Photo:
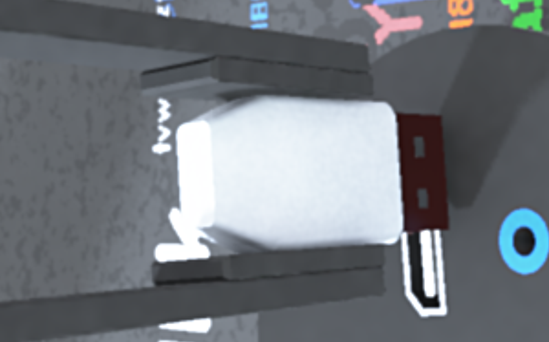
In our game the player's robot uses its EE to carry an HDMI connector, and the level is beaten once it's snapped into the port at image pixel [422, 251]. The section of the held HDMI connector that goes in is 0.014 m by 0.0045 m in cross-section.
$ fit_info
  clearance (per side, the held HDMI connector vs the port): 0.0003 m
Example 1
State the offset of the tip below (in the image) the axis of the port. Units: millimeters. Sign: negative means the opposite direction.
-10
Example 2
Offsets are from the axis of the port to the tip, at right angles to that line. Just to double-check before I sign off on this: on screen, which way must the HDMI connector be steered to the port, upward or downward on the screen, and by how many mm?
Downward, 10 mm
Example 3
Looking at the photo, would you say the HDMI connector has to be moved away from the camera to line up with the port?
Yes
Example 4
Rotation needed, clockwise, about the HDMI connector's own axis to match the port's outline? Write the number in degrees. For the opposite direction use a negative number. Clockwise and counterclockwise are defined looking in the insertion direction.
-1
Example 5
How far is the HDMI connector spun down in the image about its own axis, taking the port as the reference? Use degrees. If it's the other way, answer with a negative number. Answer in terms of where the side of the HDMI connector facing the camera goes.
1
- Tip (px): (433, 174)
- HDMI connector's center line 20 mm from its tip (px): (296, 174)
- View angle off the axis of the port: 46°
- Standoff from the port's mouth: 2 mm
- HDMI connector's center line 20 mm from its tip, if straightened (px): (296, 174)
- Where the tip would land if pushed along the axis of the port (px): (443, 173)
